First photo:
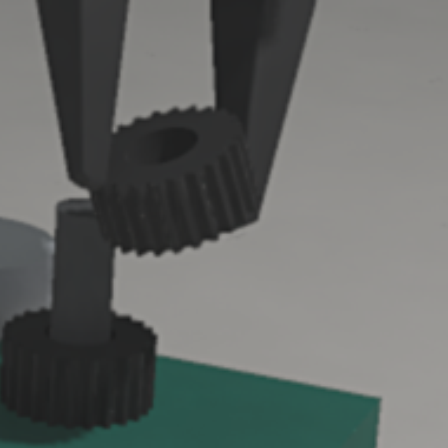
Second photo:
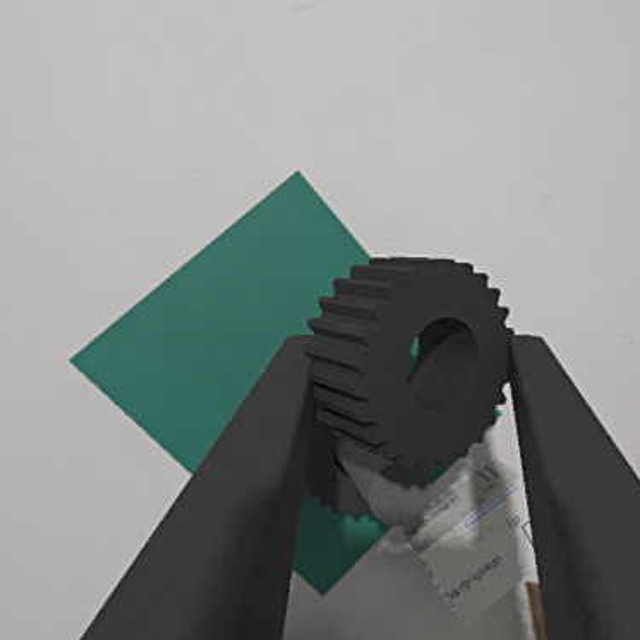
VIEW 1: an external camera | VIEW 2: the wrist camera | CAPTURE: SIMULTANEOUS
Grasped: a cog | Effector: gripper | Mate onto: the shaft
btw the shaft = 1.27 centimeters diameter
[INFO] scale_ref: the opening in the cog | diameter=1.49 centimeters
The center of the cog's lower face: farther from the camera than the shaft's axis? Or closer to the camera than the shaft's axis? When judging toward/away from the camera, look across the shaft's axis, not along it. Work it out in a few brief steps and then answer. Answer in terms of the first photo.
The first photo: leading end at [181, 213], shaft at [86, 207]
The second photo: leading end at [385, 350], shaft at [401, 493]
Let g be the gap along the axis, d the offset away from the first photo's camera, and s the offset to the right in the first photo
s ≈ 19.1 mm
In the first photo it looks 0.0 mm out along the axis: 0.95 g + 0.32 d - 0.01 s = 0.0
In the second photo it looks 13.1 mm across the axis (right is positive): -0.92 d - 0.4 s = 13.1
Solving: g = 7.8 mm, d = -22.5 mm
=> Closer
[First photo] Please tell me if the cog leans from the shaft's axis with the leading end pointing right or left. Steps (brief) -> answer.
Leading end at [181, 213]
10 mm back along its center line: [168, 169]
If it were straight, that would be at [184, 165]
The difference has a component of 15.9 px left
At about 5.08 px/mm, that's 15.9 / 5.08 = 3.1 mm
Its back end leans asin(3.1 / 10) = 18° that way, so its leading end points right
=> Right
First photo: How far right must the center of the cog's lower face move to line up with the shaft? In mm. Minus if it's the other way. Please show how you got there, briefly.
Leading end at [181, 213], shaft at [86, 207]
Gap along the axis ≈ 7.6 mm
Pushed straight on, it lands at [178, 249]
Its miss has a component of 94.0 px right
Scale that way ≈ 4.93 px/mm
Offset = 94.0 / 4.93 = 19.1 mm
=> -19.1
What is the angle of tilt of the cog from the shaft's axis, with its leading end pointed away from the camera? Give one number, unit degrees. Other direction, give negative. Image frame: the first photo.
10
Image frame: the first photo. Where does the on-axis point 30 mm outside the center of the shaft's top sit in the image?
[94, 66]
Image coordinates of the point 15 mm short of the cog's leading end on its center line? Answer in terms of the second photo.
[443, 364]
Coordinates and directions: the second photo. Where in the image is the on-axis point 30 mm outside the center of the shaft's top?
[464, 570]
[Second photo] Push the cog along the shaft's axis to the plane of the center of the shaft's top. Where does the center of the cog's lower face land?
[373, 344]
